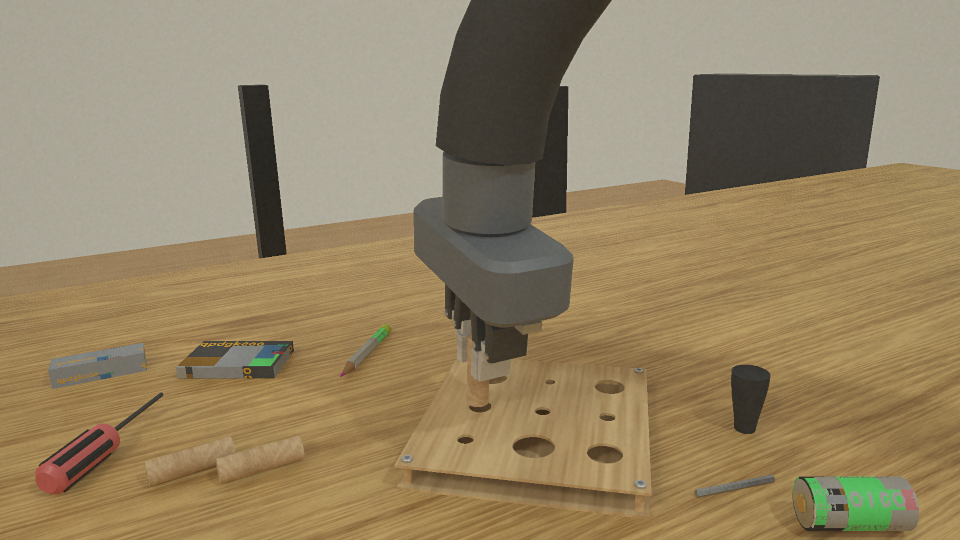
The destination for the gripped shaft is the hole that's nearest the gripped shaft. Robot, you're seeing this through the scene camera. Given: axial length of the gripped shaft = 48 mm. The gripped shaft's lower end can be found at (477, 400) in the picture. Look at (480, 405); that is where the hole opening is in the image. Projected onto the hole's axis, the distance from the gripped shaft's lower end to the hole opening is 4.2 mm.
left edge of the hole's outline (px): (469, 405)
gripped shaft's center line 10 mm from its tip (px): (477, 387)
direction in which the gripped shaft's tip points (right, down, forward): [-0.03, 0.92, 0.39]
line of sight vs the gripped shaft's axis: 55°
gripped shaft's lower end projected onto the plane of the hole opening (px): (477, 406)
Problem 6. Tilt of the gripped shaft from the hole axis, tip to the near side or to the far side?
far side
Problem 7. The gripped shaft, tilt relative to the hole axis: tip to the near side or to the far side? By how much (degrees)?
far side, 6°
